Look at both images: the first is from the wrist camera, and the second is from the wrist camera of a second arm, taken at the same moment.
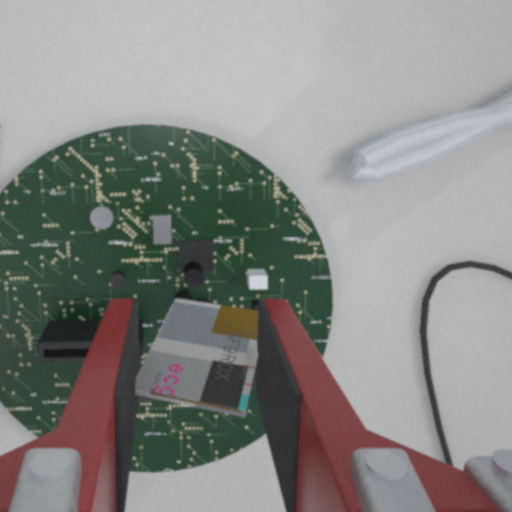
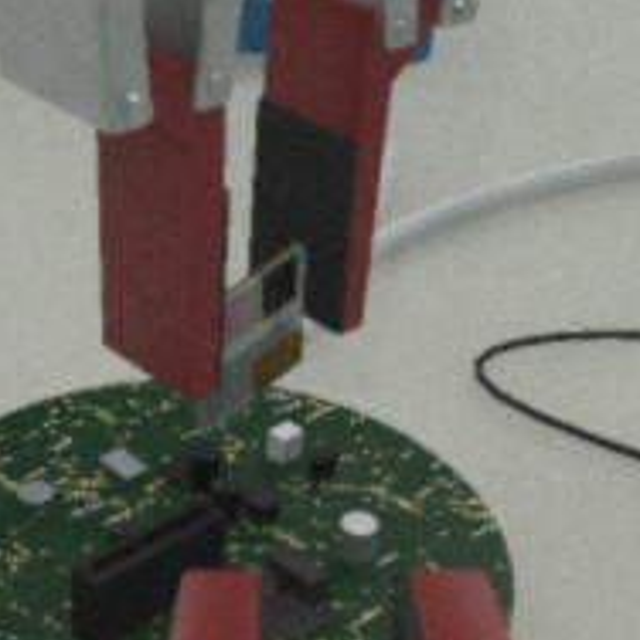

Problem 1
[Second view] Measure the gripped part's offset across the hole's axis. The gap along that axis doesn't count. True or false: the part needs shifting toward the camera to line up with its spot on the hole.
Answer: True

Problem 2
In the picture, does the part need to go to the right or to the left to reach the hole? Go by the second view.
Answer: It needs to go to the left.

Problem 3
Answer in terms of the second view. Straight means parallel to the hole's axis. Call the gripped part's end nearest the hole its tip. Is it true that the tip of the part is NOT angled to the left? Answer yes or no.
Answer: yes

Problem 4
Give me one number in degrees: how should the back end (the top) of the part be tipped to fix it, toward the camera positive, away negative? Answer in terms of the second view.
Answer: -21°
